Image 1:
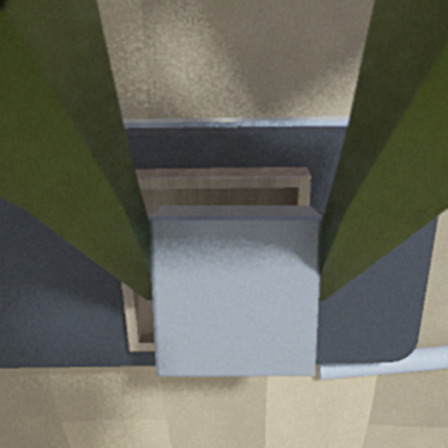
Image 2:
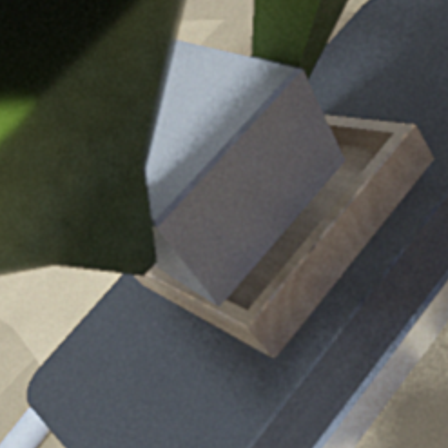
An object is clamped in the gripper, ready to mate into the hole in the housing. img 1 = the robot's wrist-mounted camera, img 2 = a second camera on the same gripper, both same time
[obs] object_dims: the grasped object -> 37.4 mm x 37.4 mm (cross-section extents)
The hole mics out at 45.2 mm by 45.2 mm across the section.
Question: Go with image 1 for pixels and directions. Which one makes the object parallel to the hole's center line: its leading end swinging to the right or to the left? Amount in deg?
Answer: Left, 1°
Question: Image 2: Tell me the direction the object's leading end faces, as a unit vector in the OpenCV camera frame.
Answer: [0.44, 0.60, 0.66]
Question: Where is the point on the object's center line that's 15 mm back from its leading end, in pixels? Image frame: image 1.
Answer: (235, 290)
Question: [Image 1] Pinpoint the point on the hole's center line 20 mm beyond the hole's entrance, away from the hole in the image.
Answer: (211, 302)
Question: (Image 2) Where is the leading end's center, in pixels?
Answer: (222, 203)
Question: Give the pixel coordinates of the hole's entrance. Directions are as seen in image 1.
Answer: (213, 270)
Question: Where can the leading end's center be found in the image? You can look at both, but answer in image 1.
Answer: (235, 276)
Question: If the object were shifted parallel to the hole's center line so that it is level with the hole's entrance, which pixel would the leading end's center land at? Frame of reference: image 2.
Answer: (234, 219)
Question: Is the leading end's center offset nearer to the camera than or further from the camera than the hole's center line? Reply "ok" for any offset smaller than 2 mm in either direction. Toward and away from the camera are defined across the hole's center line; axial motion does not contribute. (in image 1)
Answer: ok
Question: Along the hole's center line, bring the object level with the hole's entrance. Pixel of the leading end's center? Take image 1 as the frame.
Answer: (235, 269)
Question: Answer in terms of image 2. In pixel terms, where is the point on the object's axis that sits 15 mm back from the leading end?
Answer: (188, 154)
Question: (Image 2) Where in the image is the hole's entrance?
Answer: (252, 198)
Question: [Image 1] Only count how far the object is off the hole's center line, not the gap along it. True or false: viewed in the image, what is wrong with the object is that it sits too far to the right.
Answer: True
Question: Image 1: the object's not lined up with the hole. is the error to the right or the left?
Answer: to the right
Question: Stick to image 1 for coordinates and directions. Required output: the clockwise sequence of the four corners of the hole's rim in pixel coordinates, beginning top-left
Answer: (122, 189), (299, 187), (292, 341), (138, 343)
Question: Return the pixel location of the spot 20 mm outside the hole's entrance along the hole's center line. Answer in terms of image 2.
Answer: (199, 129)
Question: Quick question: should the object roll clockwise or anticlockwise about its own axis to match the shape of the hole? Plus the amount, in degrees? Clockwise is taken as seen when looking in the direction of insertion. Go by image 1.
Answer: Anticlockwise, 1°
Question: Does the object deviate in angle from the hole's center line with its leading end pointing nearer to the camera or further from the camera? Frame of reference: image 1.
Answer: Further
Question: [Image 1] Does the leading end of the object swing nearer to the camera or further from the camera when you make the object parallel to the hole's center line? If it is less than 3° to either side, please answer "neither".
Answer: Nearer
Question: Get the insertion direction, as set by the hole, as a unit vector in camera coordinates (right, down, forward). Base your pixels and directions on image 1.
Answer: [-0.01, -0.48, 0.88]
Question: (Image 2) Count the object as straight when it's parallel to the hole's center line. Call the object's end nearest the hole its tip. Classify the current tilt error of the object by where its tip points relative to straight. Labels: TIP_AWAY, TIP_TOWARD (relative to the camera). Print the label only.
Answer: TIP_AWAY
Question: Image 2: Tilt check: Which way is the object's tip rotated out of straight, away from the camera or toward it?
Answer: The tip is rotated 10° away from the camera.
